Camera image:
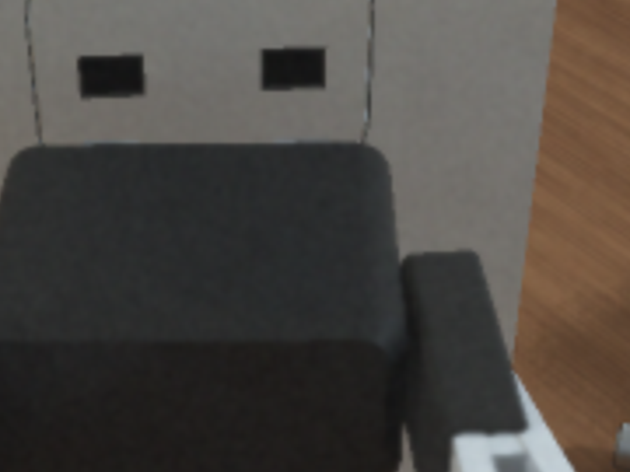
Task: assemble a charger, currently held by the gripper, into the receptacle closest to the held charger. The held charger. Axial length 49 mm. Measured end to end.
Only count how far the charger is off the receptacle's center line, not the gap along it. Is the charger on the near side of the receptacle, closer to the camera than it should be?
No
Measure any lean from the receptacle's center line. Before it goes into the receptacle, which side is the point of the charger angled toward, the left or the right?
It's angled toward the right.
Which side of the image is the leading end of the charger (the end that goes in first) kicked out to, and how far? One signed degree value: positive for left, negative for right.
-5°
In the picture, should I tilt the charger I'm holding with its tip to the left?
Yes
